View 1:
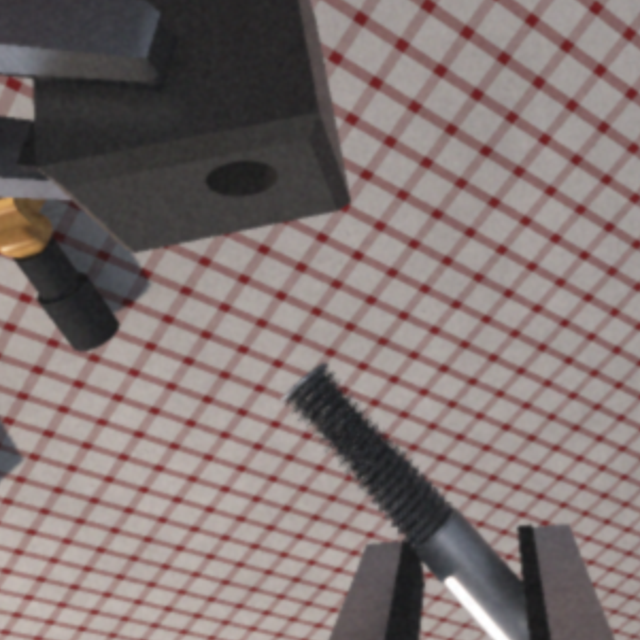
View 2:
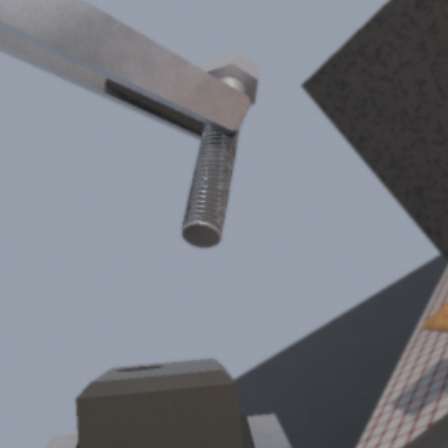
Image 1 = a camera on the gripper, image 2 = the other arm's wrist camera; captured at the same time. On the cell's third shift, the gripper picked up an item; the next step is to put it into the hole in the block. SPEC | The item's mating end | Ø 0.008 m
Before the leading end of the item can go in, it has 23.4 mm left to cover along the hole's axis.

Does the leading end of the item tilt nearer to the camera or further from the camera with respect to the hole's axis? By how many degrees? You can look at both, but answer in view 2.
nearer, 30°
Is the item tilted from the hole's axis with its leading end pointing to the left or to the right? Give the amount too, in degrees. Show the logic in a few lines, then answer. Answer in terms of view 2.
Leading end at (200, 236)
30 mm back along its center line: (221, 129)
If it were straight, that would be at (187, 85)
The difference has a component of 36.3 px to the right
At about 4.79 px/mm, that's 36.3 / 4.79 = 7.6 mm
Its back end leans asin(7.6 / 30) = 15° that way, so its leading end points to the left
Final answer: left, 15°
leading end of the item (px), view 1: (302, 380)
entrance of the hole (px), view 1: (242, 179)
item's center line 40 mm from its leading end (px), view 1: (507, 610)
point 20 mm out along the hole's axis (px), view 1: (263, 328)
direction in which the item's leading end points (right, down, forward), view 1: [-0.67, -0.74, 0.01]
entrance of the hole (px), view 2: (140, 368)
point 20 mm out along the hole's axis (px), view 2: (131, 259)
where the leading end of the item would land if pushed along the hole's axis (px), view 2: (212, 361)
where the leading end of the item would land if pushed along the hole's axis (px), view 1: (277, 221)
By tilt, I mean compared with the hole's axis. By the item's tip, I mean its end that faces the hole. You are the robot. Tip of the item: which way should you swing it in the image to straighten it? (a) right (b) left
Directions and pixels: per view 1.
a
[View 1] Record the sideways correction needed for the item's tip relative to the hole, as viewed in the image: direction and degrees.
Right, 32°
